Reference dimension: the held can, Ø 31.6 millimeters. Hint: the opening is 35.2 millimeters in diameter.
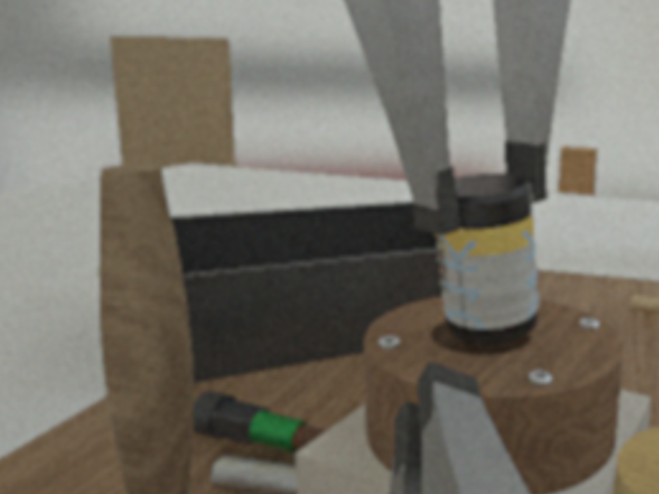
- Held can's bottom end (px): (492, 326)
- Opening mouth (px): (480, 334)
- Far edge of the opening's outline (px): (481, 316)
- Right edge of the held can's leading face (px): (533, 323)
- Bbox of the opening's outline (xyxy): [430, 316, 531, 355]
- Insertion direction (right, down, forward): [-0.03, 0.98, 0.21]
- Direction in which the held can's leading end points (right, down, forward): [0.07, 0.95, 0.31]
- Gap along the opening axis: 4.5 mm
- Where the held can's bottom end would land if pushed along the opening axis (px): (492, 338)
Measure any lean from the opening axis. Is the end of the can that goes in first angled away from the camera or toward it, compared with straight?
away
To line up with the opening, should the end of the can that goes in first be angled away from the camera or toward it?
toward
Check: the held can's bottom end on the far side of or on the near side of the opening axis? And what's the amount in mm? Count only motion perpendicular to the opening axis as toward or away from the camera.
Hard to tell from this view: probably between 6.0 mm to the near side and 4.0 mm to the far side. I'd look again from closer, or from another side.
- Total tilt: 8.3 degrees
